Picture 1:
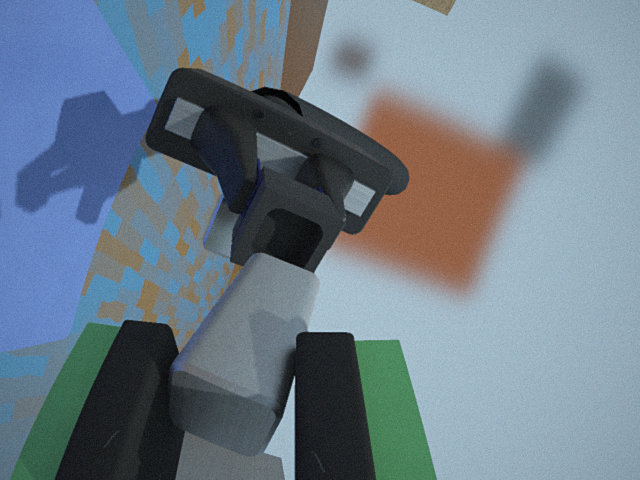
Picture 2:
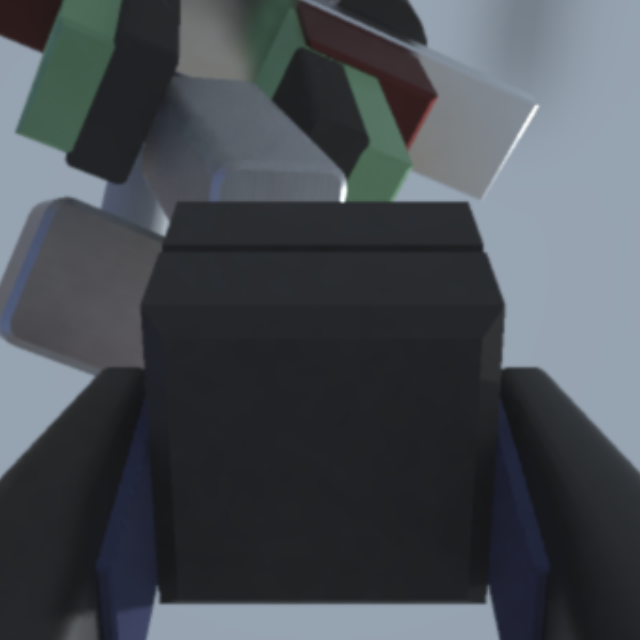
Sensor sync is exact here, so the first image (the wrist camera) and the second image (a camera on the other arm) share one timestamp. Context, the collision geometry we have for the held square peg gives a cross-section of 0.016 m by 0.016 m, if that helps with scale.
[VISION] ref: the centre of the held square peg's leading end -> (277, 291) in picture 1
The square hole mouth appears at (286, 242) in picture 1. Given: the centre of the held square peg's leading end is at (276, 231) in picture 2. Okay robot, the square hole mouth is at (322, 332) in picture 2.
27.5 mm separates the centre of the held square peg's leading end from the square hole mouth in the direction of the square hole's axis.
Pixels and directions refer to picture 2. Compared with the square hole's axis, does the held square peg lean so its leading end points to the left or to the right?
Right

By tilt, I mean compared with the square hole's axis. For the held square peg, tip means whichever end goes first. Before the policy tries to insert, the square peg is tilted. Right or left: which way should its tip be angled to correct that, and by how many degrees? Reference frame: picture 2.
Left, 19 degrees

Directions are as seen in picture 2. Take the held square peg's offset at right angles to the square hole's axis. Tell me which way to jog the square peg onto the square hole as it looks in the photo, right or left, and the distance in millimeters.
Right, 5 millimeters

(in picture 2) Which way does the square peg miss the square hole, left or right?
left

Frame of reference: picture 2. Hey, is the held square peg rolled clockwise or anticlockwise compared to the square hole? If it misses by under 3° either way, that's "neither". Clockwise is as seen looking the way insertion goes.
Anticlockwise

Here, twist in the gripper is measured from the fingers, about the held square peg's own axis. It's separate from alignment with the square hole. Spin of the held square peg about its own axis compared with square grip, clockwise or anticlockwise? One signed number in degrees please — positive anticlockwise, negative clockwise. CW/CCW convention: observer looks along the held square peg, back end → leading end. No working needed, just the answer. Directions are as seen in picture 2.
-17

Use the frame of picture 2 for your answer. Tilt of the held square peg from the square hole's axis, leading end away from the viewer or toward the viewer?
Away

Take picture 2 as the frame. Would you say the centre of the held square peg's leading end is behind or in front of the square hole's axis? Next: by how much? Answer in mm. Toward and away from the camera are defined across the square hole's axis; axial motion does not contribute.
1 mm behind
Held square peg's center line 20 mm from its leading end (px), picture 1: (250, 348)
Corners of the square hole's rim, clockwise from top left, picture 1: (271, 203), (328, 228), (299, 276), (245, 256)
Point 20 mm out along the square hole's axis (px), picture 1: (294, 280)
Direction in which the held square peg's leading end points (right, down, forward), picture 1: [0.14, -0.37, 0.92]
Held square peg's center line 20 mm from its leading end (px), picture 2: (230, 171)
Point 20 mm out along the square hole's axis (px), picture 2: (322, 253)
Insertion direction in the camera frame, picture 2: [0.00, 0.38, -0.93]
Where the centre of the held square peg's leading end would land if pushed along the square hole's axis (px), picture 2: (264, 334)
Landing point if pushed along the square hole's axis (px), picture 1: (270, 235)
